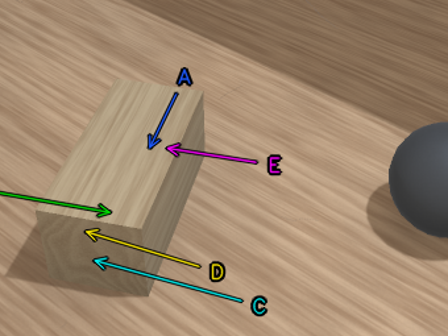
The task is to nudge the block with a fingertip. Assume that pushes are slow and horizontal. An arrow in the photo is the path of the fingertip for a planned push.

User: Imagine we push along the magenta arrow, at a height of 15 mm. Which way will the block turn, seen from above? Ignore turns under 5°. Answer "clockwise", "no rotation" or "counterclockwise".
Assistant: counterclockwise

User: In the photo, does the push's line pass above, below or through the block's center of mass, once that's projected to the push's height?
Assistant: Above it

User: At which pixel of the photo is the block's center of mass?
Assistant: (130, 178)

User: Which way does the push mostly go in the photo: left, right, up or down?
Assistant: left

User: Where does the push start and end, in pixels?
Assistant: From (256, 162) to (167, 148)
